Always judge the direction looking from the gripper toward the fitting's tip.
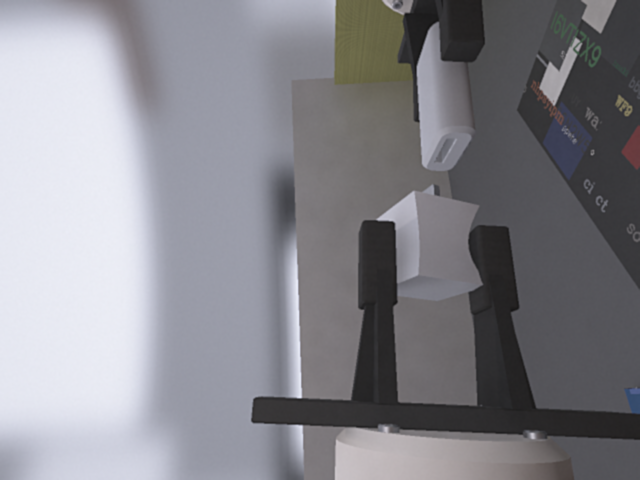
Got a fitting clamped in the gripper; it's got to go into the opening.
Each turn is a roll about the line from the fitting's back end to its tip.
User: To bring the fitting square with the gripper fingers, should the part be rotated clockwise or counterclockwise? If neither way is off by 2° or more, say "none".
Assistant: Counterclockwise

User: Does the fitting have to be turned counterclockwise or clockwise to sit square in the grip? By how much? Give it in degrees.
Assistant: Counterclockwise, 19°
